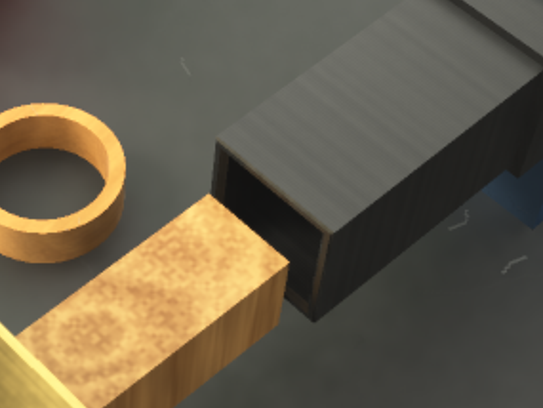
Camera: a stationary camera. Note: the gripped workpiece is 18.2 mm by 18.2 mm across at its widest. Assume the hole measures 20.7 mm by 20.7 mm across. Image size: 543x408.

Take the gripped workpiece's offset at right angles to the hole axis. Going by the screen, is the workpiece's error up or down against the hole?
The error is down on the screen.
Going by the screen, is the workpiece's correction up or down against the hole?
The correction is up on the screen.
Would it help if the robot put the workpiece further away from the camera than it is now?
No
